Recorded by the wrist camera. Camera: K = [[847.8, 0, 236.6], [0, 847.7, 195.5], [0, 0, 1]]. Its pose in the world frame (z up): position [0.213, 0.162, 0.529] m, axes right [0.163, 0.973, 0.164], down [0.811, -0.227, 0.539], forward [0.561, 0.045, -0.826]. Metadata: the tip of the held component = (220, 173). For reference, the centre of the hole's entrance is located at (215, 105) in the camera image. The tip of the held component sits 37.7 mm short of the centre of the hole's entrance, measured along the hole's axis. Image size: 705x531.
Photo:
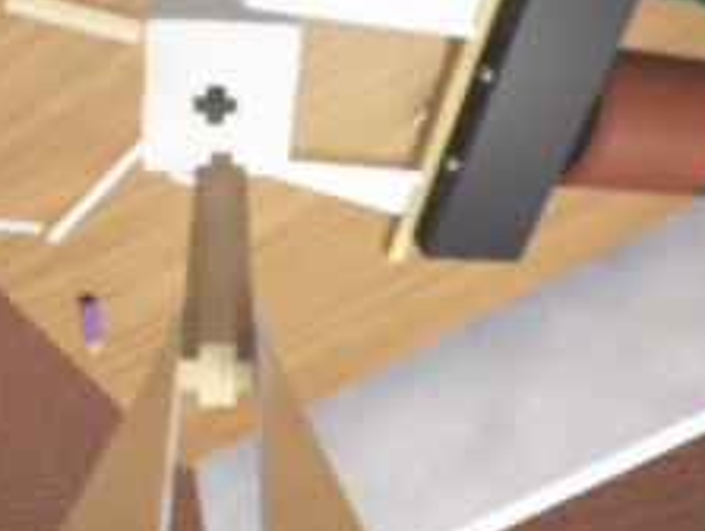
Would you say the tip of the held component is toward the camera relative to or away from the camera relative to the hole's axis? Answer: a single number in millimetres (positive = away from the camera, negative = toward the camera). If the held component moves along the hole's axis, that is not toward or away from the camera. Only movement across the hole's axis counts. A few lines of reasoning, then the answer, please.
Tip at (220, 173), hole at (215, 105)
Gap along the axis ≈ 37.7 mm
Pushed straight in, it lands at (218, 110)
Its miss has a component of 5.2 px away from the camera
Scale that way ≈ 2.89 px/mm
Offset = 5.2 / 2.89 = 1.8 mm
Answer: +1.8

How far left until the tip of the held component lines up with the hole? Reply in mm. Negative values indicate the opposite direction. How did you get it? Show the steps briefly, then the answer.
Tip at (220, 173), hole at (215, 105)
Gap along the axis ≈ 37.7 mm
Pushed straight in, it lands at (218, 110)
Its miss has a component of 2.6 px right
Scale that way ≈ 3.22 px/mm
Offset = 2.6 / 3.22 = 0.8 mm
Answer: +0.8

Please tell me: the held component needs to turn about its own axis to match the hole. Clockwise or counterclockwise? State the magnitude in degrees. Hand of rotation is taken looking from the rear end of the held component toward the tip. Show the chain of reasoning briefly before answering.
Across its tip, its midline runs from (195, 172) to (246, 173)
Matched to the hole, that would run from (195, 171) to (246, 174)
So it's rolled about 2° counterclockwise
Answer: 2° clockwise

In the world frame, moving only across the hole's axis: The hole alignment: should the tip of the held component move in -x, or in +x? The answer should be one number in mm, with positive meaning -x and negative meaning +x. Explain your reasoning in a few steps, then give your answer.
Move right ≈ -0.8 mm, along [0.14, 0.98, 0.13]
Move away from the camera ≈ -1.8 mm, along [0.99, -0.15, 0.01]
x: -0.8 × 0.14 + -1.8 × 0.99 = -1.9 mm
Answer: +1.9

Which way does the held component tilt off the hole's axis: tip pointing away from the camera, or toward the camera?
Away

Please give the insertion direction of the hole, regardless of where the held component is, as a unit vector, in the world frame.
[0.03, 0.12, -0.99]

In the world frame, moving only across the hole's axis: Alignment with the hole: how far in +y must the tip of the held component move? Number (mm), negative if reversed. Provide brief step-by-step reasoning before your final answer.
Move right ≈ -0.8 mm, along [0.14, 0.98, 0.13]
Move away from the camera ≈ -1.8 mm, along [0.99, -0.15, 0.01]
y: -0.8 × 0.98 + -1.8 × -0.15 = -0.5 mm
Answer: -0.5

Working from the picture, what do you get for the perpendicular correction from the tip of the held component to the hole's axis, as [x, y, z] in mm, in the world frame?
[-1.9, -0.5, -0.1]
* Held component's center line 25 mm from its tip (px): (219, 218)
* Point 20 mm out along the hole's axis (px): (216, 136)
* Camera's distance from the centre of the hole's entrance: 26.5 cm
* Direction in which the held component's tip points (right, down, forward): [-0.01, -0.47, 0.88]
